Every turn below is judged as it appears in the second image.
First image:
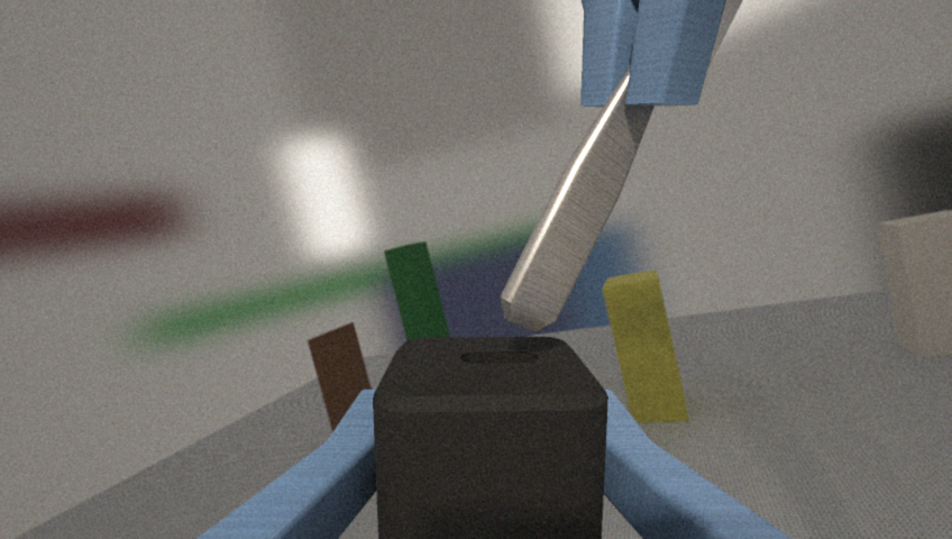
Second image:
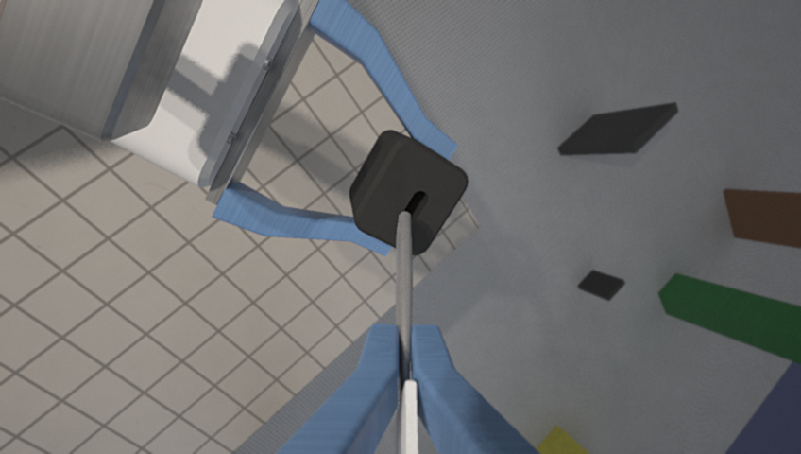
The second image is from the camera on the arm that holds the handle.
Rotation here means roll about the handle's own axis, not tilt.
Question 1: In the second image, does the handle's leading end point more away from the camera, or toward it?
away
